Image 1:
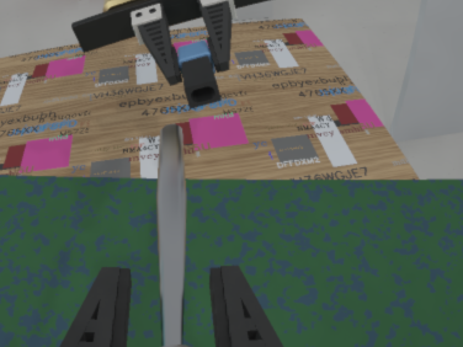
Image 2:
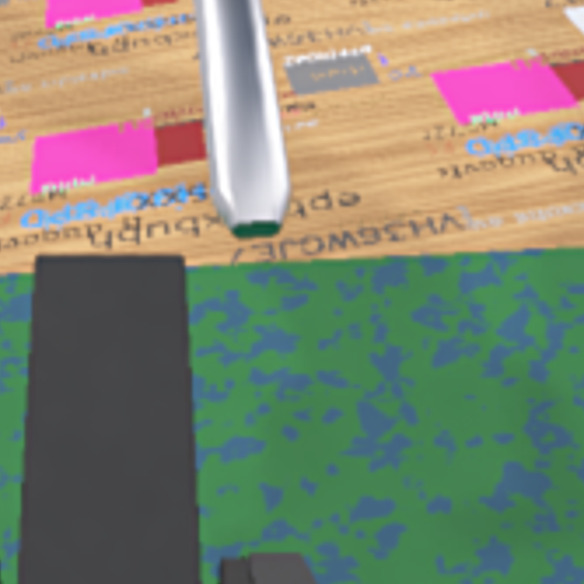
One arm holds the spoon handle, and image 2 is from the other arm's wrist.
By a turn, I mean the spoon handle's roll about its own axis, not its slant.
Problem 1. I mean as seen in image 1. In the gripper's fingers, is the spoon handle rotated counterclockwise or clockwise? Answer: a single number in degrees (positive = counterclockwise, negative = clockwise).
+11
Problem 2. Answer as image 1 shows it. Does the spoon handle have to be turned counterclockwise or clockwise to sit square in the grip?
clockwise
